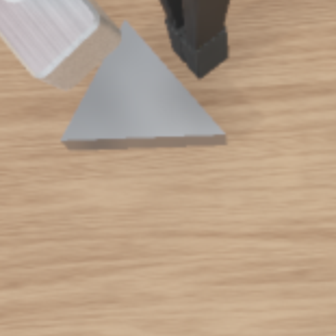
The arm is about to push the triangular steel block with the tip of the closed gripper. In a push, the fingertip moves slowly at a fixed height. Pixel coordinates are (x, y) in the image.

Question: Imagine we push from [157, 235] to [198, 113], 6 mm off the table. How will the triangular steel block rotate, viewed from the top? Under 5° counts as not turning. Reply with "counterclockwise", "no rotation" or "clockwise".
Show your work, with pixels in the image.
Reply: In the image, it goes mostly up.
The center of mass is at [139, 103].
The push's line passes right of the center of mass.
Pushing up, right of the center of mass, turns it counterclockwise.
Answer: counterclockwise
